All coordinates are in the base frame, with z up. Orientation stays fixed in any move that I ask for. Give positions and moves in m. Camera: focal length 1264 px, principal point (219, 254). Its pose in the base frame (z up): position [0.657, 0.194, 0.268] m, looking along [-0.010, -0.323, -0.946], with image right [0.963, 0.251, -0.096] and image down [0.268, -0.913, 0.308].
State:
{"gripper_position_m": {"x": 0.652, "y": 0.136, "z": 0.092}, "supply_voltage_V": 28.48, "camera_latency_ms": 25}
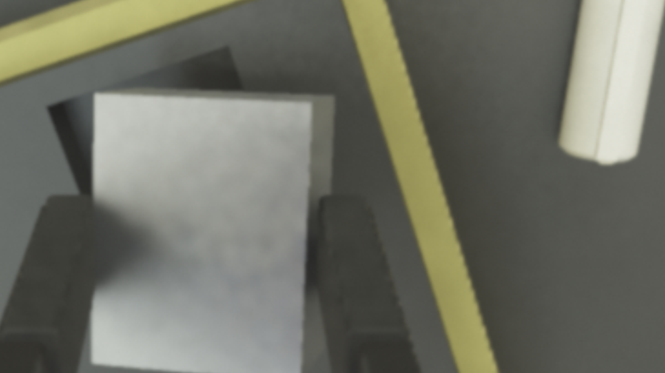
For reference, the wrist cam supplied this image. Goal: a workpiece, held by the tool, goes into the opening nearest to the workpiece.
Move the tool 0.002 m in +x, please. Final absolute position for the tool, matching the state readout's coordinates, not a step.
{"x": 0.654, "y": 0.136, "z": 0.092}

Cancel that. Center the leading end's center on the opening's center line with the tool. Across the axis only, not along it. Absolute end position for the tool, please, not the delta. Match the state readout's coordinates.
{"x": 0.642, "y": 0.134, "z": 0.092}
